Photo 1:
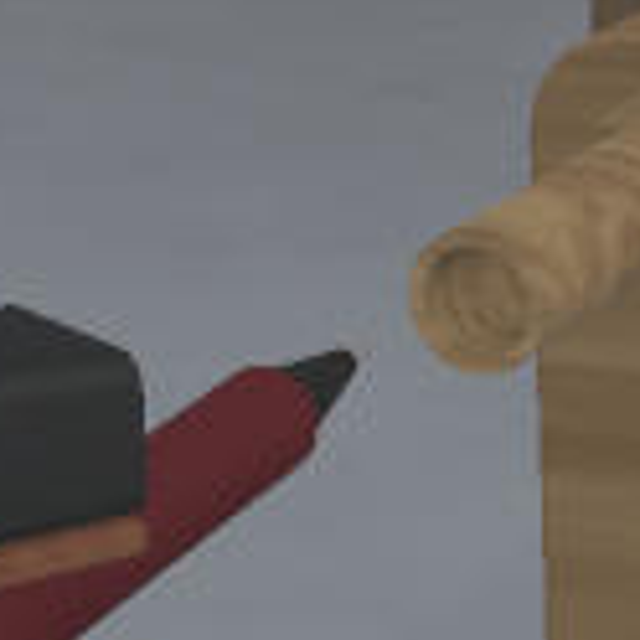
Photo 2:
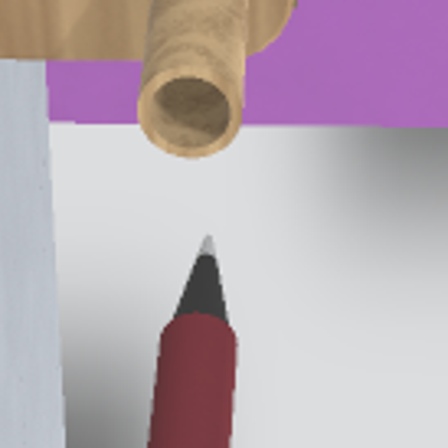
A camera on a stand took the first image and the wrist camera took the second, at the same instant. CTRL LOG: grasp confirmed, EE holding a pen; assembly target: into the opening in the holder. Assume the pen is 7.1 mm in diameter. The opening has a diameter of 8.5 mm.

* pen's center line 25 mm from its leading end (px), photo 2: (191,416)
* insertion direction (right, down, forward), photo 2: [0.01, -0.71, 0.70]
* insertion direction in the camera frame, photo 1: [0.36, -0.24, 0.90]
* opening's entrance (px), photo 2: (189,113)

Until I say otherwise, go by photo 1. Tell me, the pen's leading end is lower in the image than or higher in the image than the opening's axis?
higher

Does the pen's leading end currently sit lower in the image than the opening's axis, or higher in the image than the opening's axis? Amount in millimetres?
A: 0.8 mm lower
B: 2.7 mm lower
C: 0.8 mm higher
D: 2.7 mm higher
D
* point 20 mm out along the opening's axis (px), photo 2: (180,226)
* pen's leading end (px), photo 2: (208,237)
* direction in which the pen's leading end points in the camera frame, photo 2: [0.03, -0.74, 0.67]
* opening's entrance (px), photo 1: (476,303)
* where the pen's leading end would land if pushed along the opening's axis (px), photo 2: (216,124)
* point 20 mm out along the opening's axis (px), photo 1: (350,383)

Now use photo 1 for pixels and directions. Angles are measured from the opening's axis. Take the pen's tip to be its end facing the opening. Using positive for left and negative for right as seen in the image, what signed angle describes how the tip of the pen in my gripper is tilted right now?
2.5°

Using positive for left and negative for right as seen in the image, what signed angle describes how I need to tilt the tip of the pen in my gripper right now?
-2.5°
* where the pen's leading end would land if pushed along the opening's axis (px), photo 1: (491,268)

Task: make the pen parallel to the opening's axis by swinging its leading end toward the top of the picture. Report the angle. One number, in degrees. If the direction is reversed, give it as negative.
-1.1
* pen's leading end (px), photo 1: (366,346)
